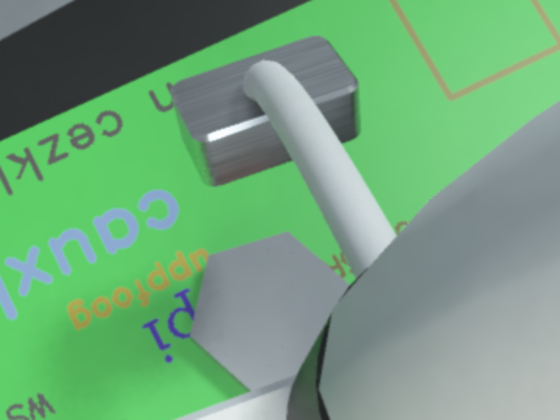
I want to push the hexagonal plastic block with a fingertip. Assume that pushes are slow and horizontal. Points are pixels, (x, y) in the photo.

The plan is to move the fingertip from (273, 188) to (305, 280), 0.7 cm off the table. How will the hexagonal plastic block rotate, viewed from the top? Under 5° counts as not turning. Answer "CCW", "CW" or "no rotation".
CW
